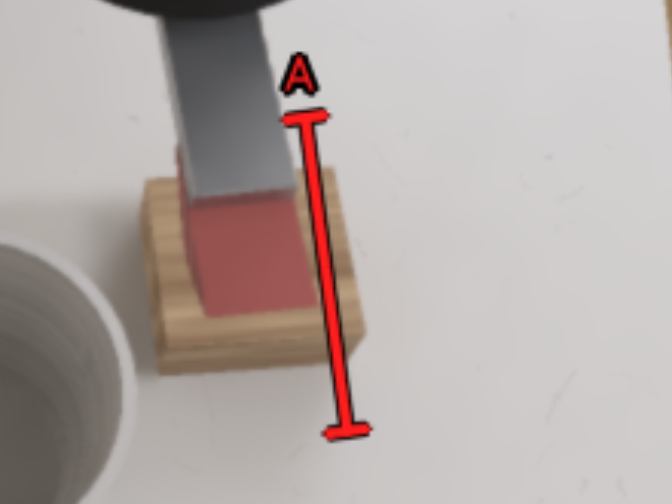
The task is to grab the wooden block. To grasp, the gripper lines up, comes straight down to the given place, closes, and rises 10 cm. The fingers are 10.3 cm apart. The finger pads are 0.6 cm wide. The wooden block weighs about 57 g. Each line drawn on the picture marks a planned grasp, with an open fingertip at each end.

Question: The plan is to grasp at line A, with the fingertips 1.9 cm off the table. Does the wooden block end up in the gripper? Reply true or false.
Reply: true
